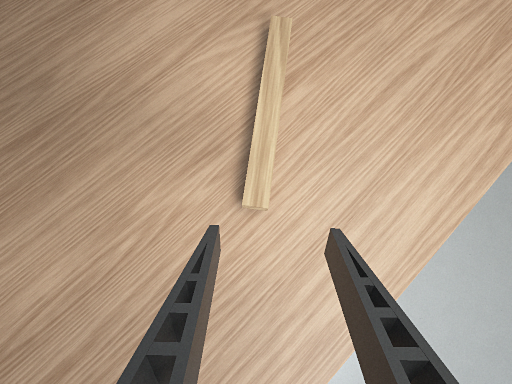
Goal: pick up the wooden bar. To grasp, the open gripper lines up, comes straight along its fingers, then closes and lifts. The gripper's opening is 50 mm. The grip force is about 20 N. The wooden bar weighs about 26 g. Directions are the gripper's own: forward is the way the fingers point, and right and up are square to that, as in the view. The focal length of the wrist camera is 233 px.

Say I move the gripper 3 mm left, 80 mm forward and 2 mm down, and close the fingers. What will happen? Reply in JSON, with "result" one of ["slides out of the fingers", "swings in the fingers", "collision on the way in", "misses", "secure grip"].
{"result": "secure grip"}

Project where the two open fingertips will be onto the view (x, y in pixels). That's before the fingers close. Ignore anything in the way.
[230, 168] and [295, 170]

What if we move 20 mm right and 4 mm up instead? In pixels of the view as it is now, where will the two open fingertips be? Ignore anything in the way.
[263, 232] and [371, 235]

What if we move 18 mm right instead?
[257, 239] and [364, 242]

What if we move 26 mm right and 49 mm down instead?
[268, 303] and [355, 305]

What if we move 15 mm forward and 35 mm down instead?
[226, 265] and [309, 267]

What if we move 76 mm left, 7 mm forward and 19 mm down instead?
[80, 253] and [175, 255]

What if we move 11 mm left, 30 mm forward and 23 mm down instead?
[211, 232] and [291, 234]

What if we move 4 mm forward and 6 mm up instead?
[220, 223] and [326, 226]
